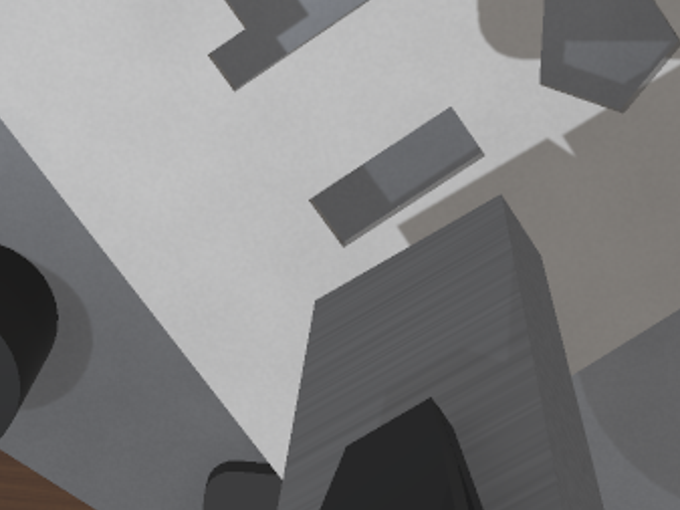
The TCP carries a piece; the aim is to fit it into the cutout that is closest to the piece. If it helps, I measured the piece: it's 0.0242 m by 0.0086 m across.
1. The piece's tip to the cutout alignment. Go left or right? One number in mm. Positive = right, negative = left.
-2.4

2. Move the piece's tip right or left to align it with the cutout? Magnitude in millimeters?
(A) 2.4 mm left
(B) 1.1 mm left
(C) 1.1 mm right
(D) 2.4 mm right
A

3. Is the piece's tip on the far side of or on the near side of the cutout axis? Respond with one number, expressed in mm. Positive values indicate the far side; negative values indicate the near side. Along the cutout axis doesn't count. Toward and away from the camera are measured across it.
-0.8

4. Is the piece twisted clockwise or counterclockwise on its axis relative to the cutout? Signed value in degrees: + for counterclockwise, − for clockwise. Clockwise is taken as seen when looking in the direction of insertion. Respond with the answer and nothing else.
-2

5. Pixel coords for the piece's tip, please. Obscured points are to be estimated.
(427,274)

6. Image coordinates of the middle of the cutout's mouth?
(396,177)

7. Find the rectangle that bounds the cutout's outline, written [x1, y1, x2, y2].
[308, 106, 485, 248]

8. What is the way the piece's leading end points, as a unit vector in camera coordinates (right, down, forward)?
[0.04, -0.24, 0.97]

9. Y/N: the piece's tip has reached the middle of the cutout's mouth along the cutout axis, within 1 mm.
no

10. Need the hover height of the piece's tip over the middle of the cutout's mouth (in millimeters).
37.4 mm

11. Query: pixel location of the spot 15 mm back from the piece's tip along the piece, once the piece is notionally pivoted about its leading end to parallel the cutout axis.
(435,333)

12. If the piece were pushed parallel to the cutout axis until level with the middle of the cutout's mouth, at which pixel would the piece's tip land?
(412,170)

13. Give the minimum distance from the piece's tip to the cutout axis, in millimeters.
2.5 mm
